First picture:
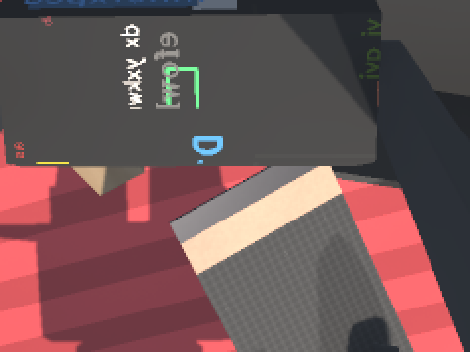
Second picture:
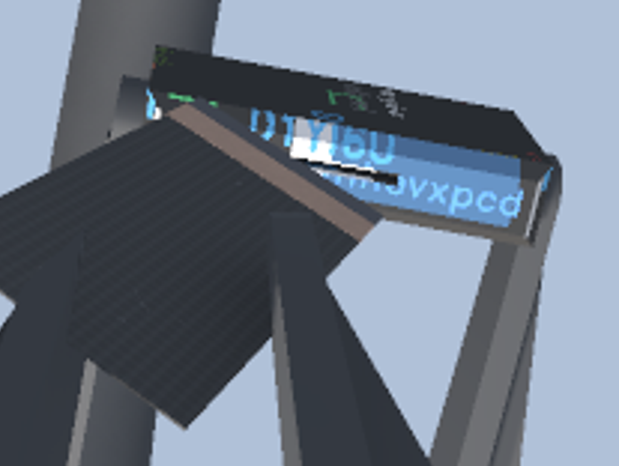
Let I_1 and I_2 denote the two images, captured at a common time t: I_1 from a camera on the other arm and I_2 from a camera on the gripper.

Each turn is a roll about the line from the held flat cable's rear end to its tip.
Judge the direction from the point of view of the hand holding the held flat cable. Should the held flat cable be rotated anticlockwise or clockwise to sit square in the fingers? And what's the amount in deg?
Anticlockwise, 28.6°
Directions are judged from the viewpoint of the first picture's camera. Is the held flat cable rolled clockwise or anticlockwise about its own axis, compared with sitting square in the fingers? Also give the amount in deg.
Anticlockwise, 28.6°
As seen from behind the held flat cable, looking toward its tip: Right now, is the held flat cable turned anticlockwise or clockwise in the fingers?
Clockwise
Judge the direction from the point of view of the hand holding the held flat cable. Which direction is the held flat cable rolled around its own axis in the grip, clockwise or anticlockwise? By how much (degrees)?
Clockwise, 28.6°
